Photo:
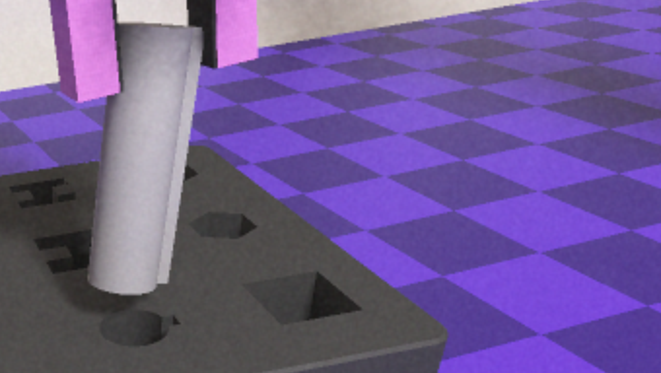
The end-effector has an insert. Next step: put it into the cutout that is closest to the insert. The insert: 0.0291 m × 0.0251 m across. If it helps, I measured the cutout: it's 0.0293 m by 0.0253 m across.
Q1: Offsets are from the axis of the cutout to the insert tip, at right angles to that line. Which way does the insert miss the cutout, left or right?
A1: left
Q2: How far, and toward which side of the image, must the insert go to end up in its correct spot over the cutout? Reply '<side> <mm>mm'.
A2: right 4.5mm
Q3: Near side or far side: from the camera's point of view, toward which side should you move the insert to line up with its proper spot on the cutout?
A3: Near side
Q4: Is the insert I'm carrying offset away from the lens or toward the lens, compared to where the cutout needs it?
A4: It's offset away from the lens.
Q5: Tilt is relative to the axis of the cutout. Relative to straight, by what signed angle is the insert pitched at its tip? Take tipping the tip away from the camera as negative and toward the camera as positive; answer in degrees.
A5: +9°
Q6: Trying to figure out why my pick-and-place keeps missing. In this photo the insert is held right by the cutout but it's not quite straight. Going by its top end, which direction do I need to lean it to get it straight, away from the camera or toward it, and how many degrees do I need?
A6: Toward the camera, 9°
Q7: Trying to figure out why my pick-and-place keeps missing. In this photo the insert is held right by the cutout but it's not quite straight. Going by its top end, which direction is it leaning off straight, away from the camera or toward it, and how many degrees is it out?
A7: Away from the camera, 9°
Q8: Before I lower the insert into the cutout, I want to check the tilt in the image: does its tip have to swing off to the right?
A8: Yes
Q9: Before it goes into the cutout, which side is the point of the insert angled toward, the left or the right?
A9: It's angled toward the left.
